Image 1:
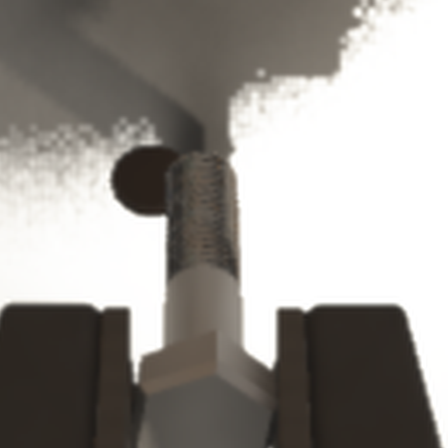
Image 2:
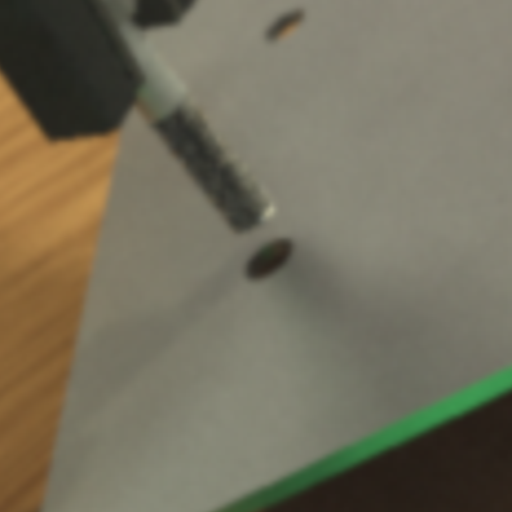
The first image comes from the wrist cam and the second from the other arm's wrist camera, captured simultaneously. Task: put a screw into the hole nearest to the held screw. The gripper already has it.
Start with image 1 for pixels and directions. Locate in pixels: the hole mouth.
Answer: [151, 182]
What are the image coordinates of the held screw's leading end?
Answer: [202, 183]
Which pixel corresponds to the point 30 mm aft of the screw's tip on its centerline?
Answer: [203, 395]
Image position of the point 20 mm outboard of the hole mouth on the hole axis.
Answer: [145, 311]
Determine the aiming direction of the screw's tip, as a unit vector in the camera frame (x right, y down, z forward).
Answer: [0.00, -0.57, 0.82]
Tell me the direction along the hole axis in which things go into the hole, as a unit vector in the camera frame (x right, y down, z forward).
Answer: [0.00, -0.57, 0.82]
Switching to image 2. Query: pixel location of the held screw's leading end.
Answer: [254, 217]
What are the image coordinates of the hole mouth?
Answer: [268, 259]
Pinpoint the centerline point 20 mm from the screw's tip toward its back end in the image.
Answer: [154, 91]
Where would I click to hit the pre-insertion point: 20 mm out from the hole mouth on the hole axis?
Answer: [167, 132]
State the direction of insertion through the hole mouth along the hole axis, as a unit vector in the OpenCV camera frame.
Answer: [0.57, 0.76, 0.30]
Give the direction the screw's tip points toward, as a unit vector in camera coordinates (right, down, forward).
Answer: [0.57, 0.76, 0.30]
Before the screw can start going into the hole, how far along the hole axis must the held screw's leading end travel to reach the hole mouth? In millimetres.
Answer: 3.2 mm
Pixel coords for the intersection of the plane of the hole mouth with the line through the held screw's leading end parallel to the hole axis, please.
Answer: [269, 237]
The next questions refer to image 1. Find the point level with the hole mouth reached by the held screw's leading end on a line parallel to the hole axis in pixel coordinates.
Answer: [202, 164]
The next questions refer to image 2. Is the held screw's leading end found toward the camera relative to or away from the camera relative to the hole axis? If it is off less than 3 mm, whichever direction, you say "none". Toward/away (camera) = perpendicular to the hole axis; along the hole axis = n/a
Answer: away
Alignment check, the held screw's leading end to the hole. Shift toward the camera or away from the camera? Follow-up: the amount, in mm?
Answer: toward, 4.1 mm
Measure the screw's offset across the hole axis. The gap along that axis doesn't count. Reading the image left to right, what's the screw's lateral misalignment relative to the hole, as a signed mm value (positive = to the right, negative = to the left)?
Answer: +1.7 mm
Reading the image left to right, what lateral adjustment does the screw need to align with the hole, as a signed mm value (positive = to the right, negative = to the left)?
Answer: -1.7 mm
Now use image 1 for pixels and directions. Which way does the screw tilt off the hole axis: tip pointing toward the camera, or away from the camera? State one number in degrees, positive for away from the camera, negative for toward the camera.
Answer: 0
